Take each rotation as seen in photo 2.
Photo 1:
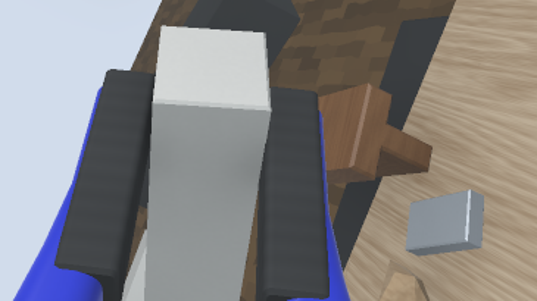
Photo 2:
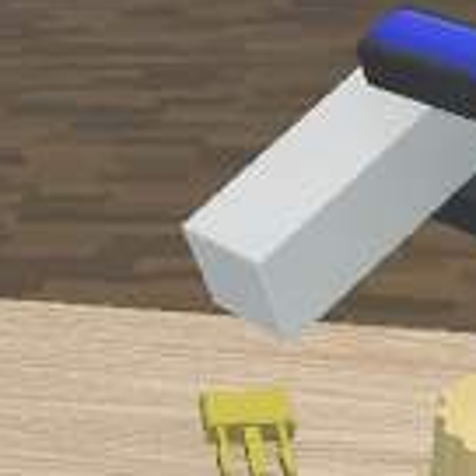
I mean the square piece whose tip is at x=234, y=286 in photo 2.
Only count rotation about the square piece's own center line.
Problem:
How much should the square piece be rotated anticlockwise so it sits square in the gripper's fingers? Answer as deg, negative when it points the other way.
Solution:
3
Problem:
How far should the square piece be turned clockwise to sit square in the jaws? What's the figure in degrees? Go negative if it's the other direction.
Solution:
-3
